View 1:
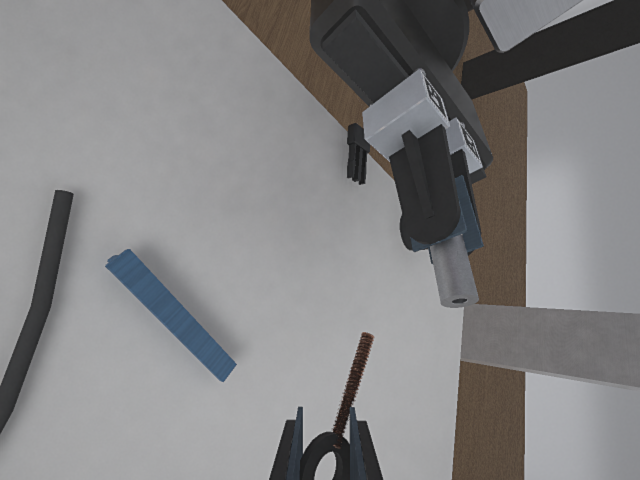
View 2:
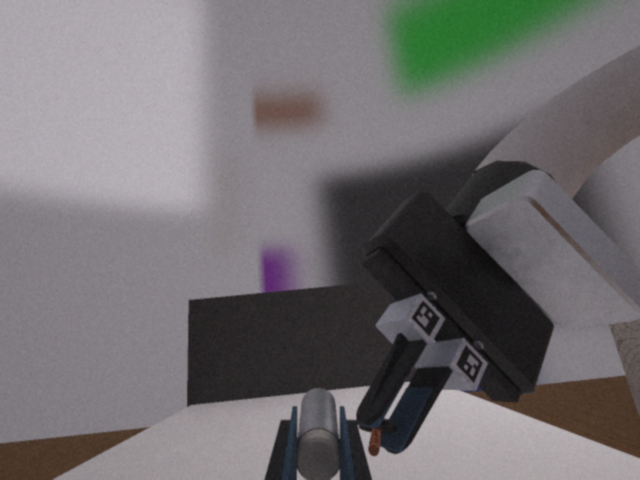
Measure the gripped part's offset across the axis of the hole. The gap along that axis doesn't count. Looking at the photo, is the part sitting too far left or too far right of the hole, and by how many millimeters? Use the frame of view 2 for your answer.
Too far right, 15.6 mm
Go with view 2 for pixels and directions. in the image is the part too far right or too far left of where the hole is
too far right
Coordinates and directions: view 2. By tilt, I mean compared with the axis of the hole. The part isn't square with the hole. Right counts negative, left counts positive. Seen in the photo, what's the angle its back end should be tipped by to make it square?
9.4°
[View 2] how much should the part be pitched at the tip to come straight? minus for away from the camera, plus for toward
-18.6°
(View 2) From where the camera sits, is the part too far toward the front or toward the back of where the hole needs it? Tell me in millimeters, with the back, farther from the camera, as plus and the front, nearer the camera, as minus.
+23.0 mm
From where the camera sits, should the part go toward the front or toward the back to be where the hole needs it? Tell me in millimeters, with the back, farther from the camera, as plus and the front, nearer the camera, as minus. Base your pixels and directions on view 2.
-23.0 mm
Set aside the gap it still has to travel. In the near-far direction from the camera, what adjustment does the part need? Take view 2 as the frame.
Move it nearer the camera.
